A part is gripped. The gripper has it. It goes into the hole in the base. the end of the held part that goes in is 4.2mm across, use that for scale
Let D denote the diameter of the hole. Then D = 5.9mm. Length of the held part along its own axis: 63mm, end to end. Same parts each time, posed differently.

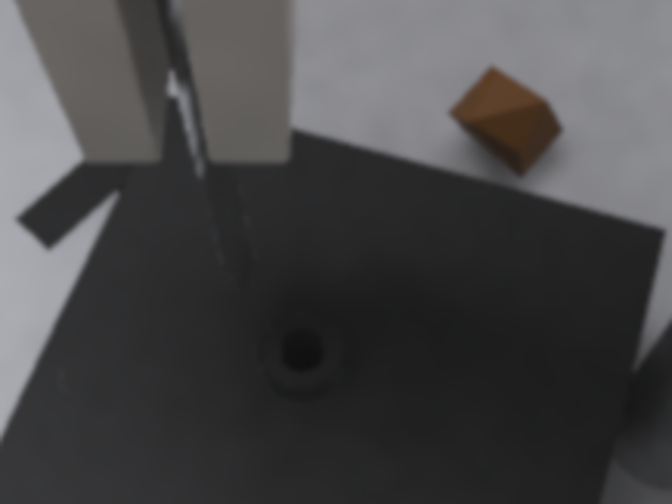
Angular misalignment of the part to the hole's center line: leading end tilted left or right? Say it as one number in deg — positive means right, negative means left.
1

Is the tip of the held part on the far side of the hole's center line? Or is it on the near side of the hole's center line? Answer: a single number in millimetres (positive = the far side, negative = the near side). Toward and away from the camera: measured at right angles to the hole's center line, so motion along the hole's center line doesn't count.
7

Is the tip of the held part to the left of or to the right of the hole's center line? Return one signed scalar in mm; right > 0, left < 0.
-5

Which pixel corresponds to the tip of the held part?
x=244, y=287

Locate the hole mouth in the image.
x=301, y=350

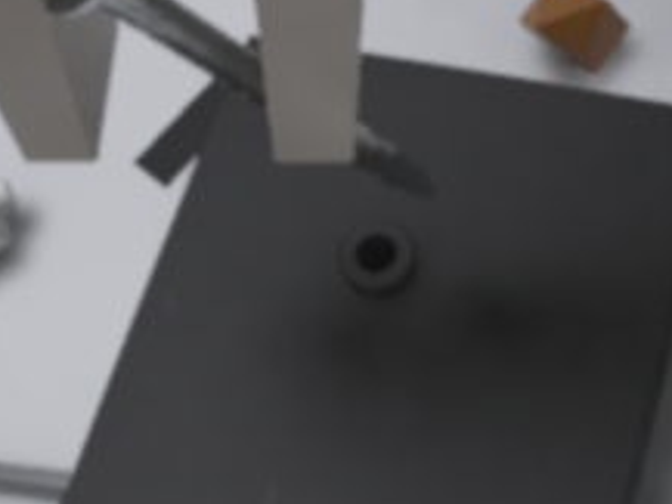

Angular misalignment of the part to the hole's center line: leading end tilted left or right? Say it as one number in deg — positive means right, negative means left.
20

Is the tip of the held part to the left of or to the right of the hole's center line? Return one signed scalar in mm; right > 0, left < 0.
10

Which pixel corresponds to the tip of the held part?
x=433, y=193

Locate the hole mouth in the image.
x=376, y=252
